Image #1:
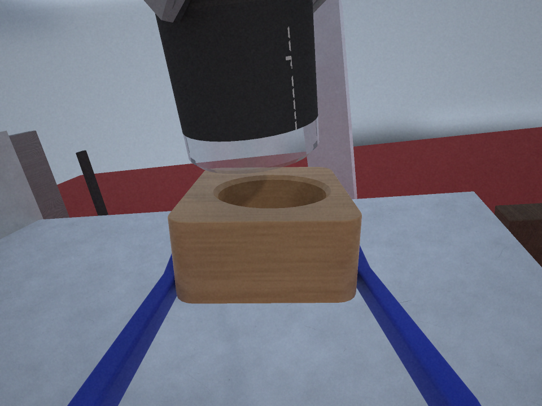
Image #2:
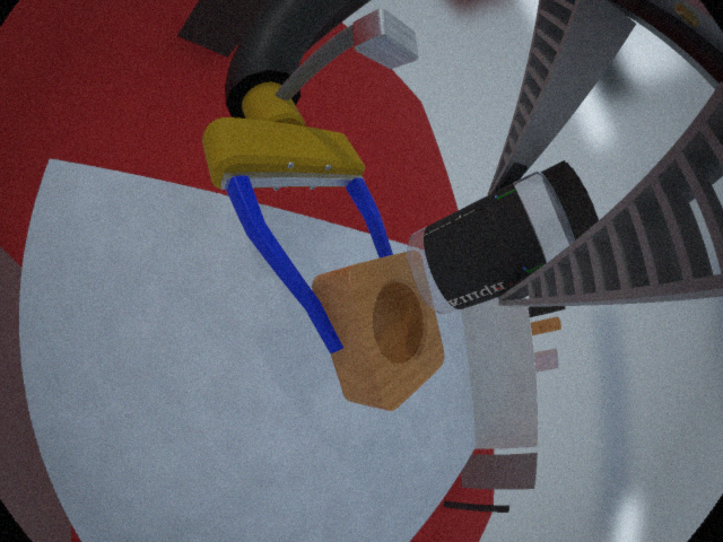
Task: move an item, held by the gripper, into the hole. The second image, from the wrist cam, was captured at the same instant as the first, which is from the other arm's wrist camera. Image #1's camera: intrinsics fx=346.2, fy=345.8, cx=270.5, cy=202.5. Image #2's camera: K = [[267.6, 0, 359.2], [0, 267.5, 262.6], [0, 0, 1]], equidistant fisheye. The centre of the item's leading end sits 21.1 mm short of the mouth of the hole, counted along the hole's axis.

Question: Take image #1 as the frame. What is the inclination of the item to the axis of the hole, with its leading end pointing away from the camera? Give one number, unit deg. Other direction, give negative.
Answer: 8
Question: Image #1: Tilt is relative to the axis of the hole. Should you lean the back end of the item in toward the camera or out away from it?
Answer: away
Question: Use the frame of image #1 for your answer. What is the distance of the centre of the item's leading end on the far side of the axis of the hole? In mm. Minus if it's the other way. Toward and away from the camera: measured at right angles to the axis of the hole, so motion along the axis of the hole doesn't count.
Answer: -23.6
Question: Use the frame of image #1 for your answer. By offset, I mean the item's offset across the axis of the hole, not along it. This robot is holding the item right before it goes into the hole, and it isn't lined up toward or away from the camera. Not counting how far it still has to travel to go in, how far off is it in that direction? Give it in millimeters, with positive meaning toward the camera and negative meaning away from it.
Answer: +23.6 mm
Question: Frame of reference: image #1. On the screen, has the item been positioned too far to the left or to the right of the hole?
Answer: It has been positioned too far to the left.
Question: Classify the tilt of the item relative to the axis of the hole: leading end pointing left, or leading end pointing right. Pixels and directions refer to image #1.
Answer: right
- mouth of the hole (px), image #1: (272,189)
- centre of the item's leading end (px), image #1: (254,150)
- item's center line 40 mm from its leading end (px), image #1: (237,25)
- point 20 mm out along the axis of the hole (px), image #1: (271,143)
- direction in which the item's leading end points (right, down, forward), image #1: [0.11, 0.88, 0.45]
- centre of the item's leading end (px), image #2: (430,273)
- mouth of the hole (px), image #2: (403,322)
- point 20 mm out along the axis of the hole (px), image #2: (433,319)
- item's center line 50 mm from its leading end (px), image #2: (518,236)
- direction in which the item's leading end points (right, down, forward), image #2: [-0.71, 0.36, 0.61]
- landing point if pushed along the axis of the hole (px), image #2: (399,279)
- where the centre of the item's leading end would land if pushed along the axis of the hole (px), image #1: (255,206)
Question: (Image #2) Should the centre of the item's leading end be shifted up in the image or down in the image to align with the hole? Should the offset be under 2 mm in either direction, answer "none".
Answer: down
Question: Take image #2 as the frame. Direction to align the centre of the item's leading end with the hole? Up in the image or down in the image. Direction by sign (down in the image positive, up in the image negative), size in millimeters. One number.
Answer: 24.4
